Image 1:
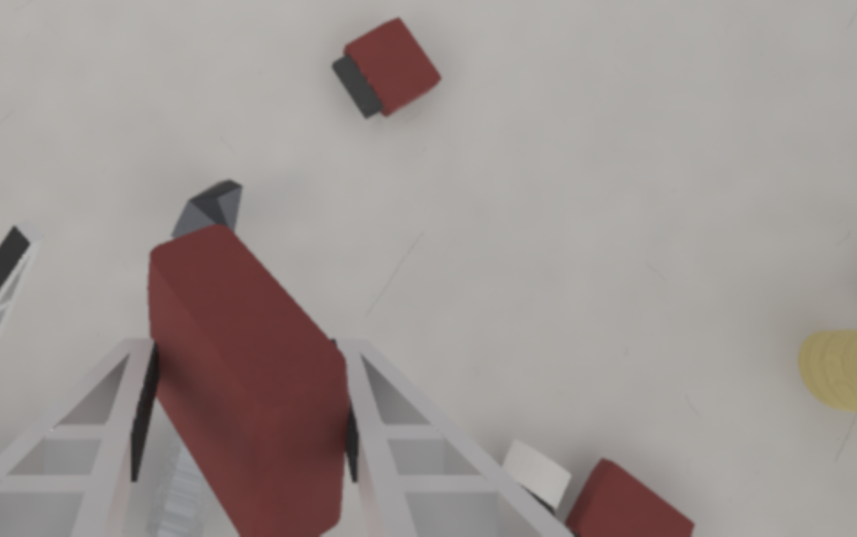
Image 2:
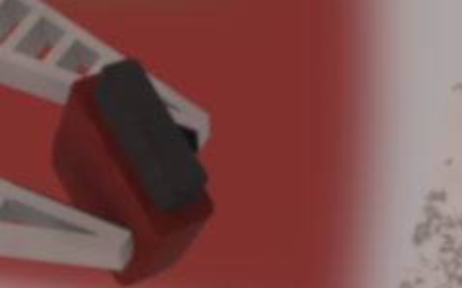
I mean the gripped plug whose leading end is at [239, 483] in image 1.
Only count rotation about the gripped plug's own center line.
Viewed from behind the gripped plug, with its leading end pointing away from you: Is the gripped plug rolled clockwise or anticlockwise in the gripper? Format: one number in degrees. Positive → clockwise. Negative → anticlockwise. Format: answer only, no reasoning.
-31

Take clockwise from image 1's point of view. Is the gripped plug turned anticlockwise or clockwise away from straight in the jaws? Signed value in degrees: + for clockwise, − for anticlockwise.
-31

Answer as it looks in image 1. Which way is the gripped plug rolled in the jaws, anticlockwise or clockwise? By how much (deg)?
31° anticlockwise
